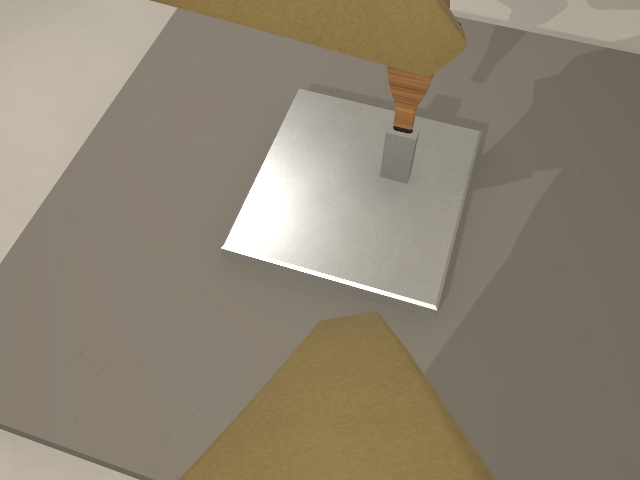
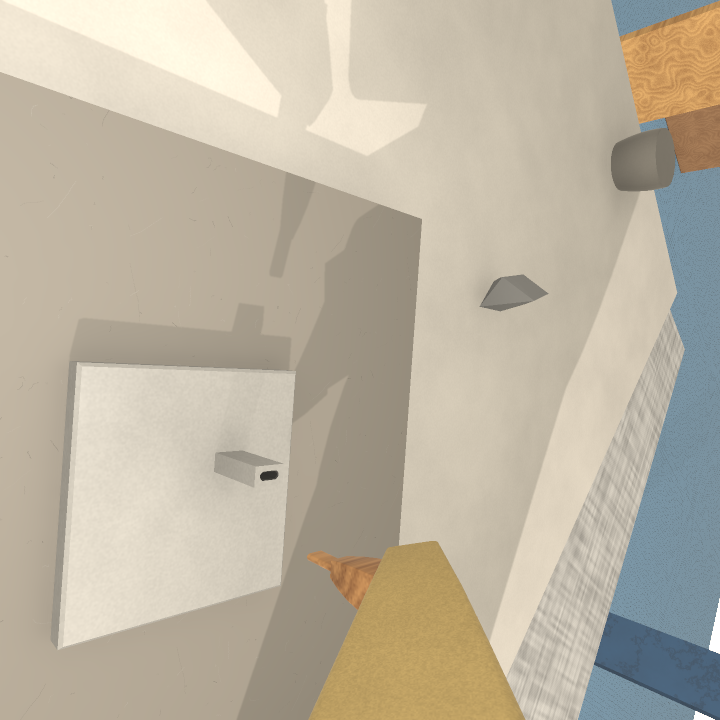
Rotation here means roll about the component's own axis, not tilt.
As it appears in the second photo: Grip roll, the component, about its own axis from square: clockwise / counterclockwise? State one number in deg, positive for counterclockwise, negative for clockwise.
-24

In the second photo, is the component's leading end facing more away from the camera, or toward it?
Away

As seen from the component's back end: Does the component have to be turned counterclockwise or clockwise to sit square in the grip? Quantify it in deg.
Counterclockwise, 24°

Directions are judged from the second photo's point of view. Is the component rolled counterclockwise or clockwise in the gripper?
Clockwise
